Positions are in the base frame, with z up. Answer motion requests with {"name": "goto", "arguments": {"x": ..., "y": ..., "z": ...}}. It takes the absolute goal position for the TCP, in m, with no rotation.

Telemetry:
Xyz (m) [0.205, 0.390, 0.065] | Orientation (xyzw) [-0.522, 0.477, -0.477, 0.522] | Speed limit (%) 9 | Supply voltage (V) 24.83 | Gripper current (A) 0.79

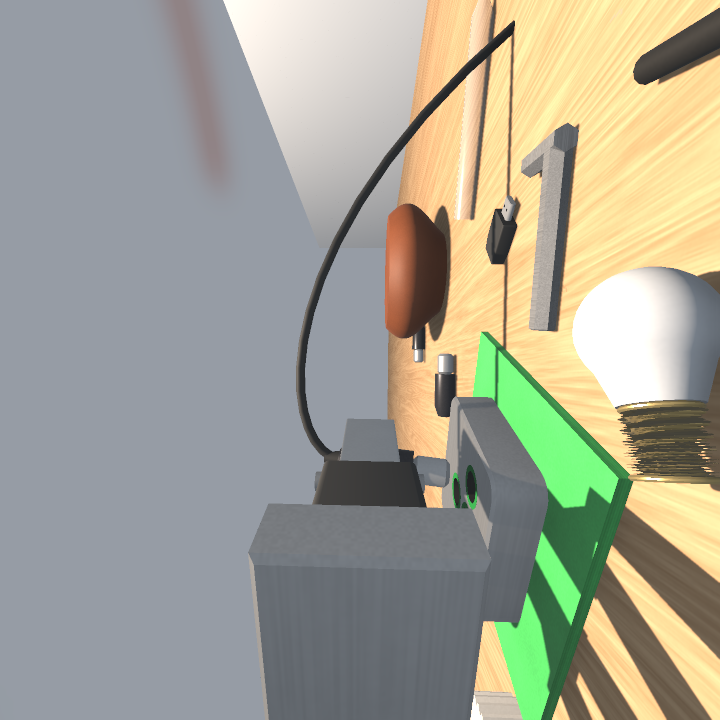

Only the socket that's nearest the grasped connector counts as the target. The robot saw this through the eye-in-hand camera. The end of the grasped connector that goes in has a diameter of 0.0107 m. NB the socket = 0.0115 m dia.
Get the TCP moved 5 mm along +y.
{"name": "goto", "arguments": {"x": 0.205, "y": 0.395, "z": 0.065}}
